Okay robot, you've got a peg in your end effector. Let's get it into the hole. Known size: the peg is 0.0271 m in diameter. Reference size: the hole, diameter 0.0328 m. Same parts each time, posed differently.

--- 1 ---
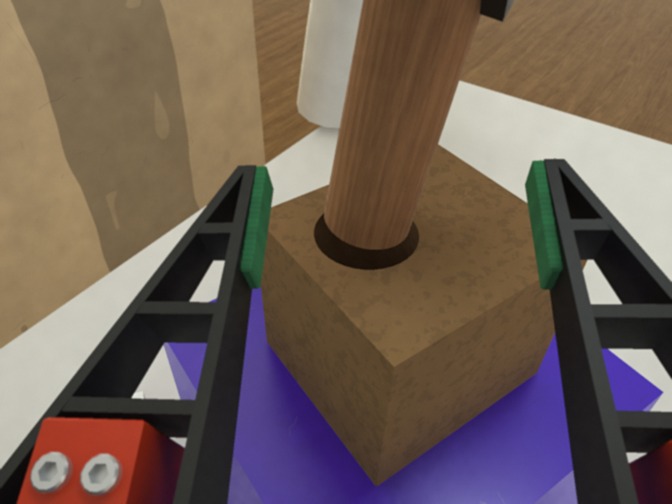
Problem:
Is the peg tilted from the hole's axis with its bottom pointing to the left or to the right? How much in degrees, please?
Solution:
Left, 8°
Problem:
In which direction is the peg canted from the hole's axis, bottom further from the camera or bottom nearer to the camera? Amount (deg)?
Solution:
Further, 1°

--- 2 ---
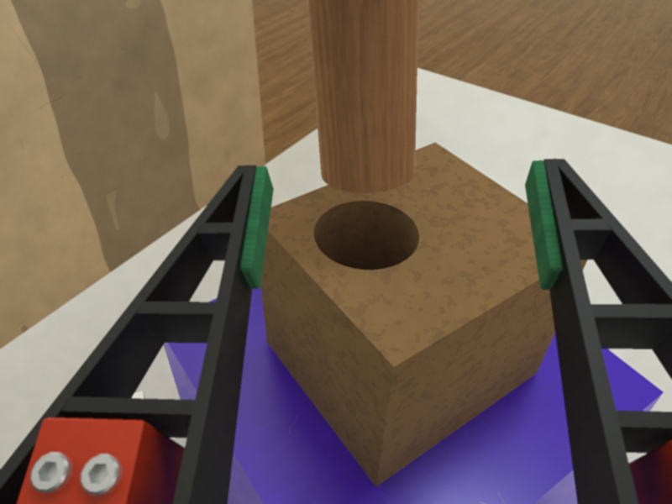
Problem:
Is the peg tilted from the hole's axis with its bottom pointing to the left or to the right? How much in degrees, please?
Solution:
Right, 5°
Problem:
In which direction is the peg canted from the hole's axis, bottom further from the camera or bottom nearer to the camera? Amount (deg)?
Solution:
Nearer, 10°

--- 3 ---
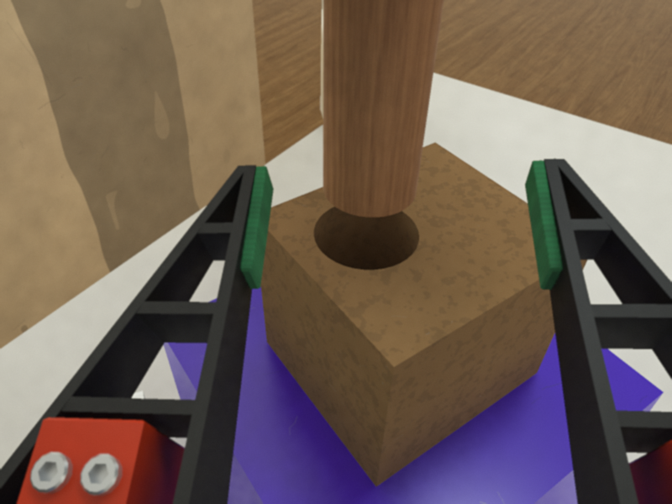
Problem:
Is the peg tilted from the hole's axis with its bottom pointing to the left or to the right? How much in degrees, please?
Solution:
0°
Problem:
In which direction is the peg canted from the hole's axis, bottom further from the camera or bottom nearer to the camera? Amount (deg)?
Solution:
0°

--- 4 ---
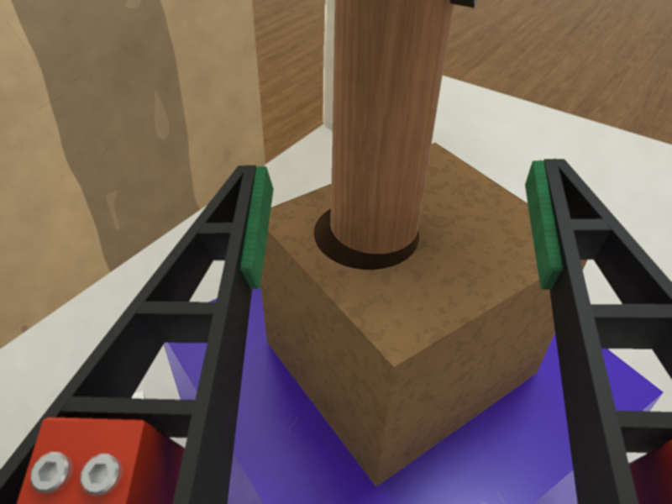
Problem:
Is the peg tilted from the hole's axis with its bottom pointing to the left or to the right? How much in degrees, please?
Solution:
0°
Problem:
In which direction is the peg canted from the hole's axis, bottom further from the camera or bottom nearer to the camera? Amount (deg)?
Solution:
0°

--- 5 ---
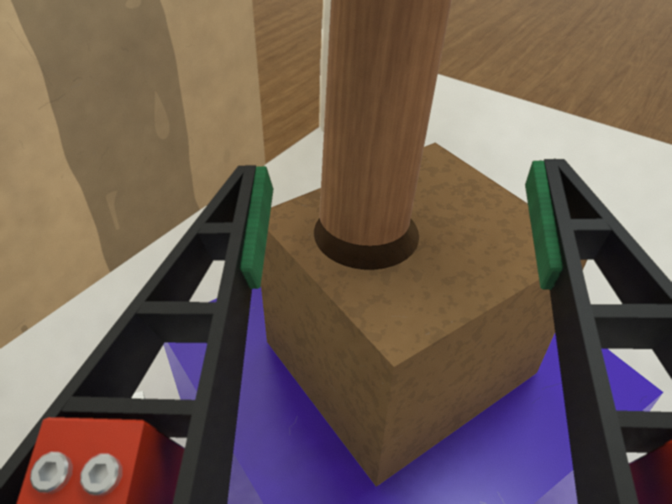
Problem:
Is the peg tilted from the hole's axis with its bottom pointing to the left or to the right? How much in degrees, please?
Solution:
Left, 2°
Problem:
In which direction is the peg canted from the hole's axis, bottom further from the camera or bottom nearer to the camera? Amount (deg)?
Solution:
Nearer, 2°

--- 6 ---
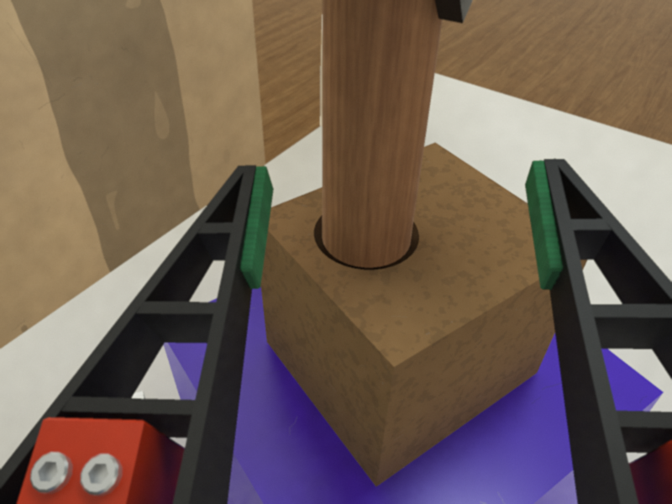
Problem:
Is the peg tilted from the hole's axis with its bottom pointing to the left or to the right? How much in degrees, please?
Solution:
0°
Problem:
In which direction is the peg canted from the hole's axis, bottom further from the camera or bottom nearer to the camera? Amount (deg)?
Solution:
0°

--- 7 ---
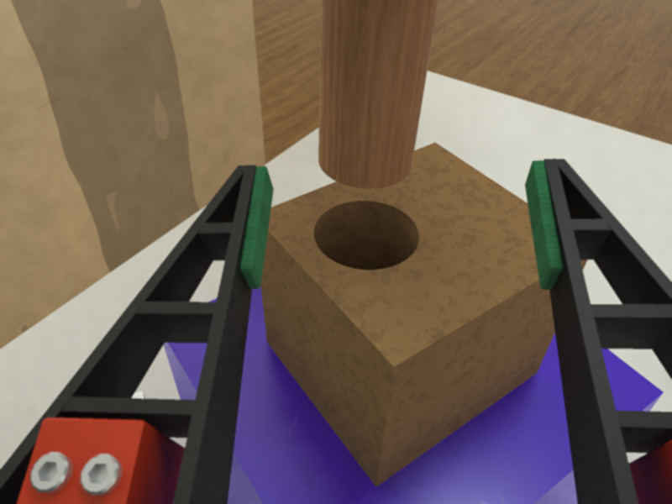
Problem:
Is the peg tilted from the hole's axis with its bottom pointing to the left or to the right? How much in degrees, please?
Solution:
Left, 1°
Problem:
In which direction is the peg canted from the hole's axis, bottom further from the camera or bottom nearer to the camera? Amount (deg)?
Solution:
0°

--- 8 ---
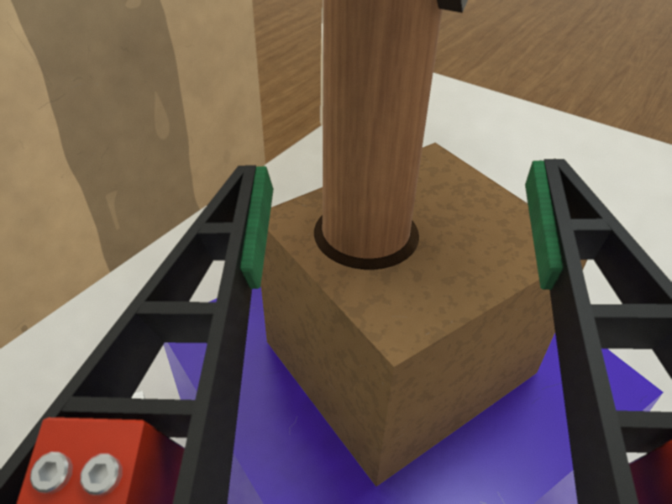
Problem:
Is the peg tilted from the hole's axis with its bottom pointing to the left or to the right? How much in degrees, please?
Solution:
0°
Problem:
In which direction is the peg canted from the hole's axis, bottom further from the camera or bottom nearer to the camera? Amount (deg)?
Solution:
0°
